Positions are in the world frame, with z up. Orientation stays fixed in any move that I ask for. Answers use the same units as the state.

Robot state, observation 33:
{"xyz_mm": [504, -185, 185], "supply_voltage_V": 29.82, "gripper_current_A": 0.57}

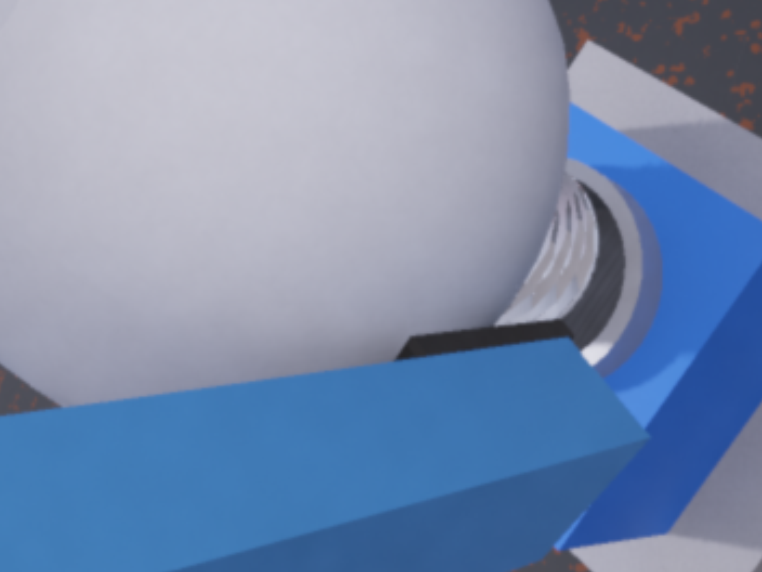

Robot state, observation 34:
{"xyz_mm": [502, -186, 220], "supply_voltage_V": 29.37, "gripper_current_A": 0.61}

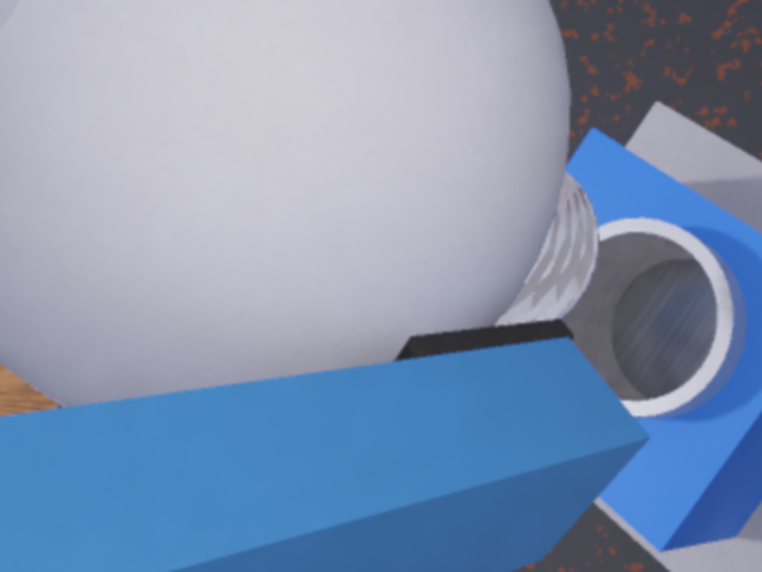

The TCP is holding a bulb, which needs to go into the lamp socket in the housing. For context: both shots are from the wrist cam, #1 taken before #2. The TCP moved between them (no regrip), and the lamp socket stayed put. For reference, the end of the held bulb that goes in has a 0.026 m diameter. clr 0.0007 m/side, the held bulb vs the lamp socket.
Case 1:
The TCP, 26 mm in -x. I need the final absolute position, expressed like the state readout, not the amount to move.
[476, -186, 220]
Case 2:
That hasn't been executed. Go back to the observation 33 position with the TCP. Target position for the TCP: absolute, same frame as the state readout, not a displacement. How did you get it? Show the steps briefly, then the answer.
Now at [502, -186, 220]
Move by [2, 1, -35]
x: 502 + 2 = 504
y: -186 + 1 = -185
z: 220 - 35 = 185
Answer: [504, -185, 185]
